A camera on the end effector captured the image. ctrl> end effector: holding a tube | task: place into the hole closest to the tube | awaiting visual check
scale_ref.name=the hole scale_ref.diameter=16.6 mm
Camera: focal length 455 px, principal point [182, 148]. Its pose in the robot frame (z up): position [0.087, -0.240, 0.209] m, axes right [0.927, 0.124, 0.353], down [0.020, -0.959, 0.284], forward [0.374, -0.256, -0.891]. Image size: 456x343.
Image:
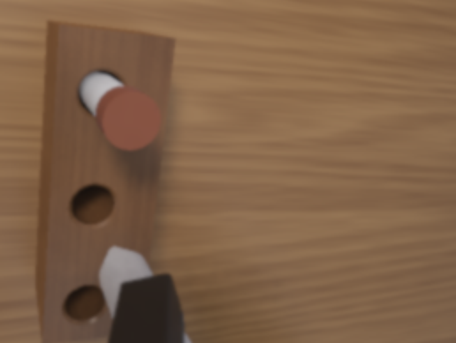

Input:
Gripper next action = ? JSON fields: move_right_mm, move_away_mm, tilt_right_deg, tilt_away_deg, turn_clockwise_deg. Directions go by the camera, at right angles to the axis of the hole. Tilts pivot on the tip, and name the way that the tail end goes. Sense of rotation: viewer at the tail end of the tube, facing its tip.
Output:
{"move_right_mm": 0.0, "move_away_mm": 1.4, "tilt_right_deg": 0, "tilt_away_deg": 0, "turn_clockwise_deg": 0}
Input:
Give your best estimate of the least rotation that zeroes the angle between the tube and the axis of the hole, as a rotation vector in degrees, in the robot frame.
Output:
[0, 0, 0]
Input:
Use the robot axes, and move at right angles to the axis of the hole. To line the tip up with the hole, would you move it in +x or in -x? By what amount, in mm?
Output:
+x, 1 mm
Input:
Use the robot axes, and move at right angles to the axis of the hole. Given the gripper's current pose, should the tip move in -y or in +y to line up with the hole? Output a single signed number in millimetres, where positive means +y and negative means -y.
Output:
-1
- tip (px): [114, 251]
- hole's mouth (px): [93, 206]
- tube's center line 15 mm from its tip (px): [125, 278]
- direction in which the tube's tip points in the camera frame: [-0.35, -0.28, 0.89]
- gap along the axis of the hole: 38 mm
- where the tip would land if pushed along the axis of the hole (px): [92, 203]
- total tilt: 0°
